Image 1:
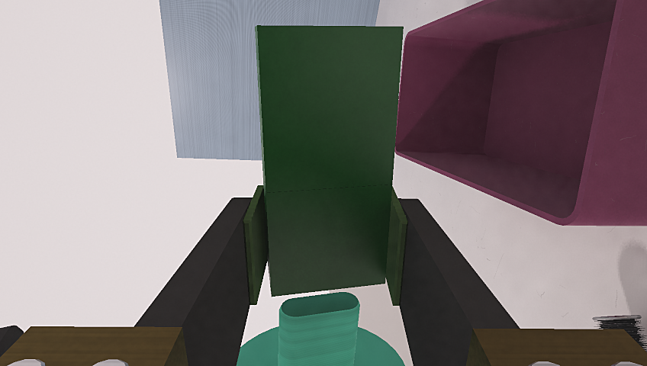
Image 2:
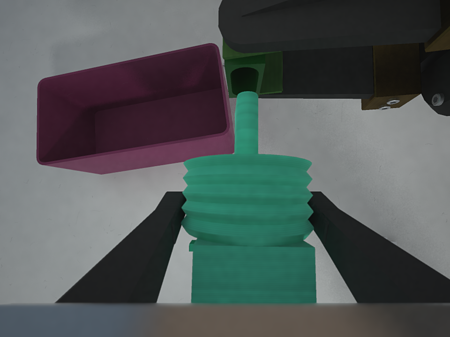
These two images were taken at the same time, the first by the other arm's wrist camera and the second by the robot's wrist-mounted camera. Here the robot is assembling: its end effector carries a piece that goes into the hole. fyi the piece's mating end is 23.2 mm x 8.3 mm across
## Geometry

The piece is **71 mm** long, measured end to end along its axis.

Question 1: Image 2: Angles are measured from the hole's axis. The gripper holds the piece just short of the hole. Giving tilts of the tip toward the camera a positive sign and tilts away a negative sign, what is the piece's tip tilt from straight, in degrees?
-2.8°
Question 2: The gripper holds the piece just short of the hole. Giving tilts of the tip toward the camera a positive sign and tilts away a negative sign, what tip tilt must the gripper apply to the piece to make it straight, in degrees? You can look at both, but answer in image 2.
+2.8°
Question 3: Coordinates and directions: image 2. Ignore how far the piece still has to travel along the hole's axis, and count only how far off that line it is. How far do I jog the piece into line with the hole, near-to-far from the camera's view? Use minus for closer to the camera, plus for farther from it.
+1.1 mm
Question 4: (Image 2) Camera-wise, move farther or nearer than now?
Farther
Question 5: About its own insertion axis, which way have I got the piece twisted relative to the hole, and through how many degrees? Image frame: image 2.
Clockwise, through 4.6 degrees.
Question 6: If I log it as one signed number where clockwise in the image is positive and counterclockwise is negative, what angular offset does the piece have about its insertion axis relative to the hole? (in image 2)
4.6°
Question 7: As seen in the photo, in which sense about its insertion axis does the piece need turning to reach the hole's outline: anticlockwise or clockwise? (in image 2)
anticlockwise
